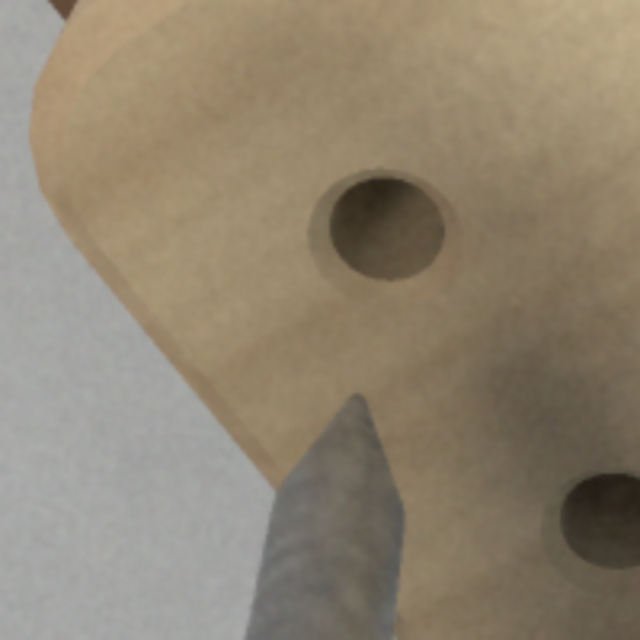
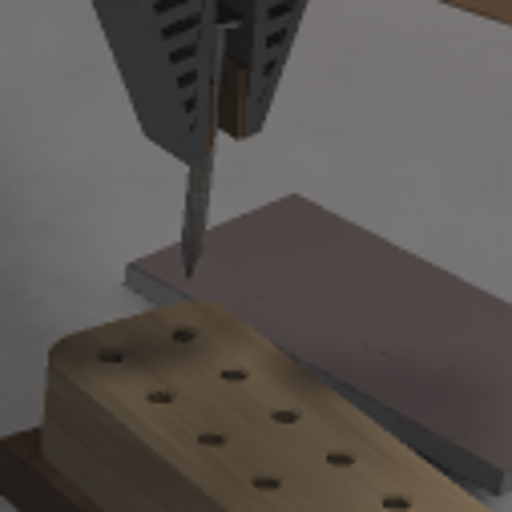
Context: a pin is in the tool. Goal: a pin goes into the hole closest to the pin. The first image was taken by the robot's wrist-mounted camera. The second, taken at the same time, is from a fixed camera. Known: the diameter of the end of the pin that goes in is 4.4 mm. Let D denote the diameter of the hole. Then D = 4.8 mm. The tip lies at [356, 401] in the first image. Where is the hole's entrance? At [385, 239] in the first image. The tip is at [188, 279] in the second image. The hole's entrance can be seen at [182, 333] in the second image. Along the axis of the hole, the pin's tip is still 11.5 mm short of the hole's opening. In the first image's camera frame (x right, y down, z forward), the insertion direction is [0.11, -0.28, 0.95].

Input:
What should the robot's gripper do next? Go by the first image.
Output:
It's lined up and straight, so push it straight in.
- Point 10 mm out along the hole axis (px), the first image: [363, 376]
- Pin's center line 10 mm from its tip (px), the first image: [327, 583]
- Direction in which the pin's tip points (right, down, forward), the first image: [0.11, -0.28, 0.95]
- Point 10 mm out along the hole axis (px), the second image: [188, 286]
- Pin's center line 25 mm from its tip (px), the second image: [202, 157]
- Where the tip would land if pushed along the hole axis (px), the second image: [182, 333]
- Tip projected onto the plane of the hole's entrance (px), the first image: [382, 240]
